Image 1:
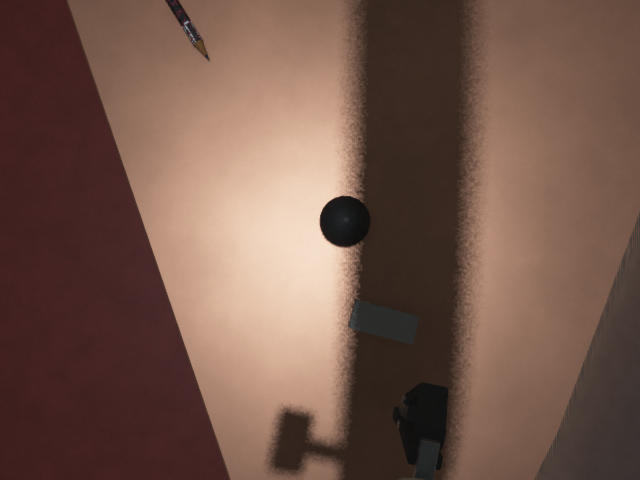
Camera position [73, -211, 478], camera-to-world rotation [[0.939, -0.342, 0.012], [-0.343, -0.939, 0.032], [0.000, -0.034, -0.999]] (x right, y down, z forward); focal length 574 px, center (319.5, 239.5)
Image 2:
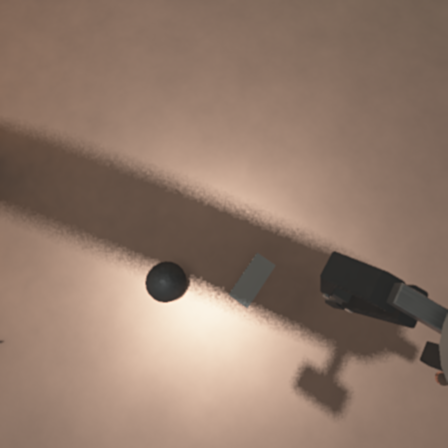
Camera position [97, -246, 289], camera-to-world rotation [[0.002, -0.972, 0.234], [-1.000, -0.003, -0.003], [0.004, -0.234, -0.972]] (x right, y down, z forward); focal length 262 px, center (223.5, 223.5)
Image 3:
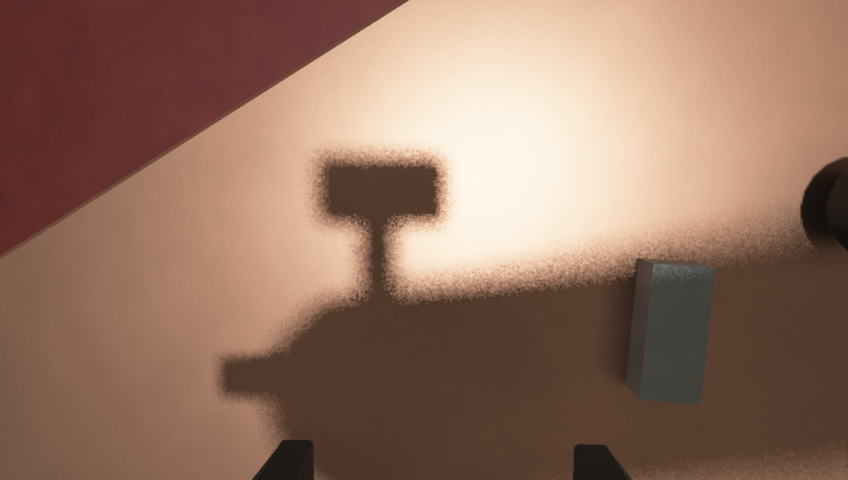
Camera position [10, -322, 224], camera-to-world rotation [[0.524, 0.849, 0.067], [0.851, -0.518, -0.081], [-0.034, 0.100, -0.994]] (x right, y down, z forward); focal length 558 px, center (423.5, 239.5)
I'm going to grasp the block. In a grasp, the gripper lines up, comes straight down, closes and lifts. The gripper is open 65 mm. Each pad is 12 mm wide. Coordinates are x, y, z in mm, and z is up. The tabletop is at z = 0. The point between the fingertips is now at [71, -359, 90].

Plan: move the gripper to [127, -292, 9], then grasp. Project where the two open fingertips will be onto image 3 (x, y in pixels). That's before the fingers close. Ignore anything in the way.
[579, 397] and [747, 400]

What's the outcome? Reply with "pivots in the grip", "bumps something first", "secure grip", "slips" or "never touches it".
secure grip

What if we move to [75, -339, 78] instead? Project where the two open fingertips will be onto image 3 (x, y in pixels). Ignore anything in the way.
[391, 419] and [633, 423]

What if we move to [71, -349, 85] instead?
[351, 439] and [604, 443]

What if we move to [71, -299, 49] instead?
[502, 310] and [711, 312]
